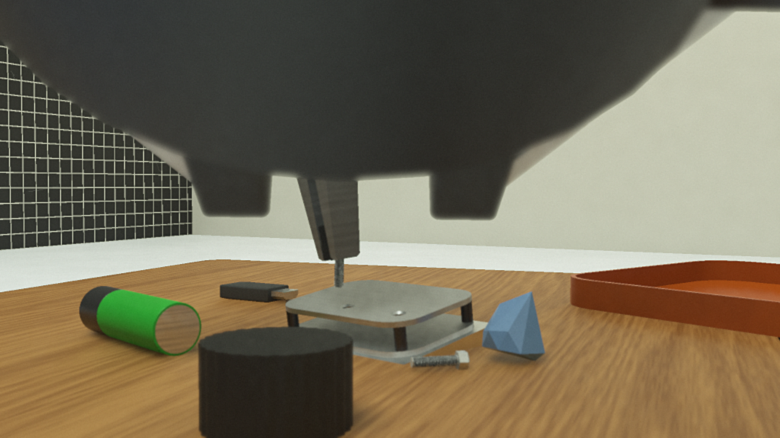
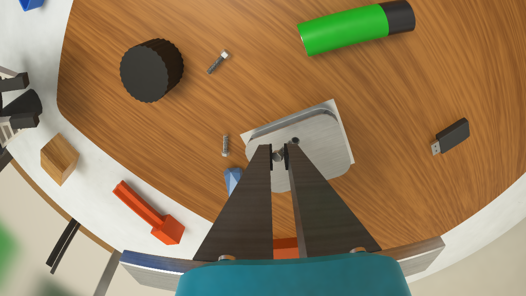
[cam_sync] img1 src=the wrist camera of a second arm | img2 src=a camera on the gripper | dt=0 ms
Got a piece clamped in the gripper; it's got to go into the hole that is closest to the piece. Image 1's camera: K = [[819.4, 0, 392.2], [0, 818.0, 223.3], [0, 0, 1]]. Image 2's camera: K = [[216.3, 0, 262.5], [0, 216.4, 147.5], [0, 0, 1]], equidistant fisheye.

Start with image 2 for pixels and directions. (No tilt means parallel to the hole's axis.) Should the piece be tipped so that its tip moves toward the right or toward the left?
Its tip should move toward the left.

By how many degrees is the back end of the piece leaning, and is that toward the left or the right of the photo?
21°, toward the left.

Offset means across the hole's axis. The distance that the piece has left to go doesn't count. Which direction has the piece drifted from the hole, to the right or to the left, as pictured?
It has drifted to the left.

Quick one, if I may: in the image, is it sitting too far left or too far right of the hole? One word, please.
left

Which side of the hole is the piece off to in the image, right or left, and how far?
Left, 2.9 mm

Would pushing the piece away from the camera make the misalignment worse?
No

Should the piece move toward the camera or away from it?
away

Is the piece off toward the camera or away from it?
toward
